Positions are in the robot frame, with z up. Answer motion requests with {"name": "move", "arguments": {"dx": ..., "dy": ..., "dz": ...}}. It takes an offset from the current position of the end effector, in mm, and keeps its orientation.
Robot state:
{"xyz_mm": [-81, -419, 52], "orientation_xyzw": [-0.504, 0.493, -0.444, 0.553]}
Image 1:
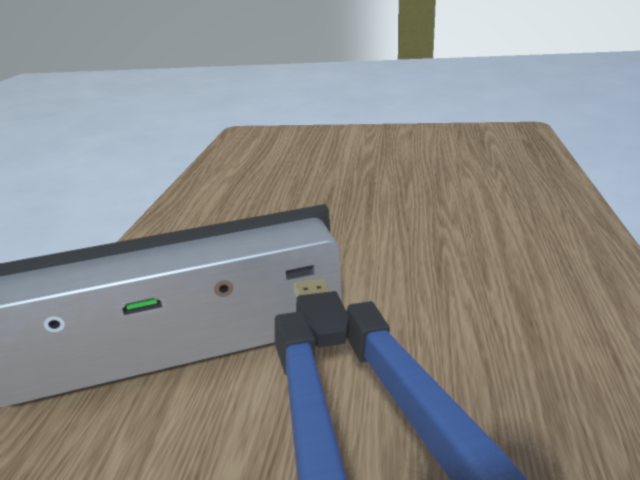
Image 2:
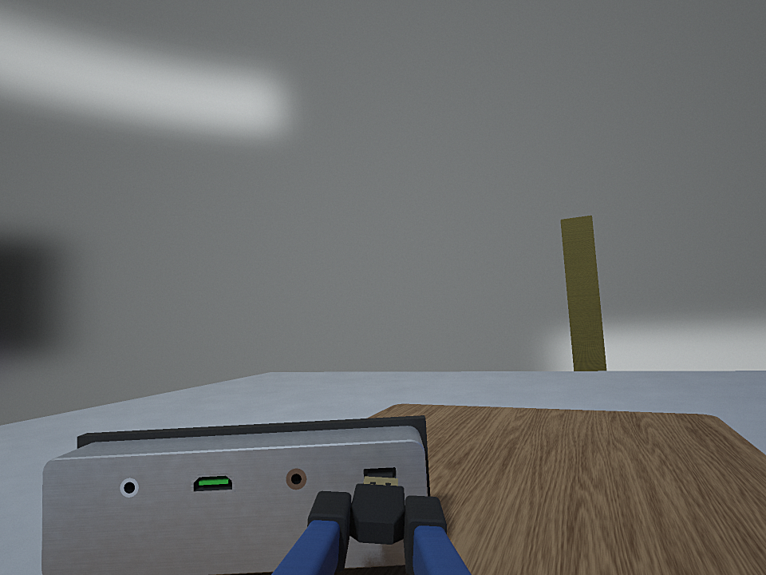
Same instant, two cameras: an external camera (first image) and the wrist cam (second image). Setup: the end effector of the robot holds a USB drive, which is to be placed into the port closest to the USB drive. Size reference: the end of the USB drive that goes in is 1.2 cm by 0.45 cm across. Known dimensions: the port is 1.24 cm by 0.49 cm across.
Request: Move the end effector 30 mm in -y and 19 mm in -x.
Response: {"name": "move", "arguments": {"dx": -19, "dy": -30, "dz": 0}}
